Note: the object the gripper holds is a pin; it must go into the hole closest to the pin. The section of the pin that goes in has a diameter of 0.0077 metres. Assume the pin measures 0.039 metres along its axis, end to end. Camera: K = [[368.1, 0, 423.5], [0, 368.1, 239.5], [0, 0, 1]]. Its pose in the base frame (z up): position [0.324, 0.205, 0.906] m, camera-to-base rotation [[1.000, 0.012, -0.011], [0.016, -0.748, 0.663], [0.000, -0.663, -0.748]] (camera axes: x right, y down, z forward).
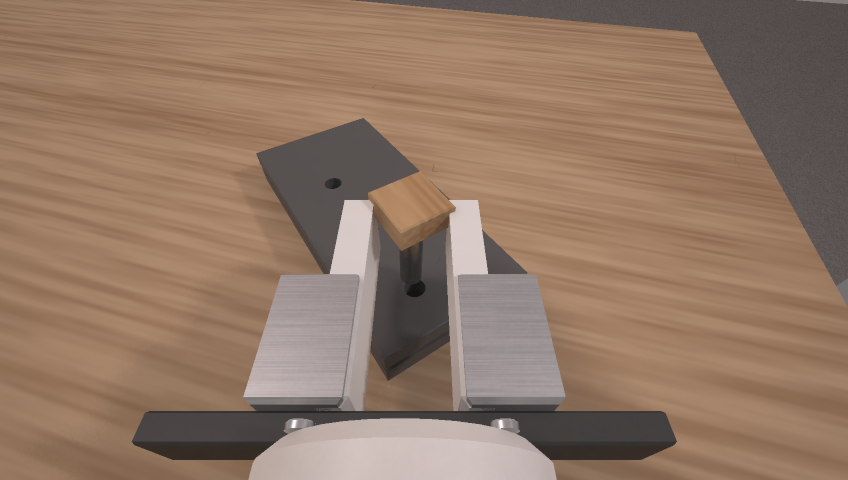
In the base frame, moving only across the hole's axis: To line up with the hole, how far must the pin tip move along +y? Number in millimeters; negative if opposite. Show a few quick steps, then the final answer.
Move right ≈ 1.2 mm, along [1.00, 0.07, 0.00]
Move farther from the camera ≈ -1.2 mm, along [-0.07, 1.00, 0.00]
y: 1.2 × 0.07 + -1.2 × 1.0 = -1.1 mm
Answer: -1.1
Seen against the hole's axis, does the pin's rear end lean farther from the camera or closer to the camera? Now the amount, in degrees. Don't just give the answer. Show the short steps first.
Leading end at (410, 276)
30 mm back along its center line: (411, 219)
If it were straight, that would be at (408, 217)
The difference has a component of 2.9 px closer to the camera
At about 2.38 px/mm, that's 2.9 / 2.38 = 1.2 mm
Its rear end leans asin(1.2 / 30) = 2° that way, so its leading end points farther from the camera
Answer: closer, 2°
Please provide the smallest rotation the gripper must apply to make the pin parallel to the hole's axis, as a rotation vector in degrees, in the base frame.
[-2, -2, 0]
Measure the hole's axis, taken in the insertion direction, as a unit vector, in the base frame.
[0.00, 0.00, -1.00]
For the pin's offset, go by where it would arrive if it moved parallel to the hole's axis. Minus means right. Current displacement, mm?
1.2 mm
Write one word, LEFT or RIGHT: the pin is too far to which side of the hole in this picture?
LEFT
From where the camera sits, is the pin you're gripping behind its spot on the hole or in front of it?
Behind
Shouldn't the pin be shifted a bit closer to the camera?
Yes
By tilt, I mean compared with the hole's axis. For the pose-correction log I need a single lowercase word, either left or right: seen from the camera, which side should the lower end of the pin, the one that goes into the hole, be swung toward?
right
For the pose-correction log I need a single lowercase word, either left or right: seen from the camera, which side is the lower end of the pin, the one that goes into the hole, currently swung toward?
left
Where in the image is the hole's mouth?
(414, 287)
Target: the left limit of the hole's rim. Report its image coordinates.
(403, 288)
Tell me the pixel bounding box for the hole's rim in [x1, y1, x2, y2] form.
[403, 279, 425, 297]
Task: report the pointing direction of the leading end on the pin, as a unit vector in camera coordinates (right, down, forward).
[-0.03, 0.63, 0.77]
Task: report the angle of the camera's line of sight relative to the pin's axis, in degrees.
34°
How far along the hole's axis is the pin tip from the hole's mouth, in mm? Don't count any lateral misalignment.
5.8 mm
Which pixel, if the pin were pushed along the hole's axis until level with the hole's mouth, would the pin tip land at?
(411, 285)
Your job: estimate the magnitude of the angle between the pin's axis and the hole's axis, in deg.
3°
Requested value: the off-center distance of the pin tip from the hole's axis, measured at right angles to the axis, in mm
1.7 mm
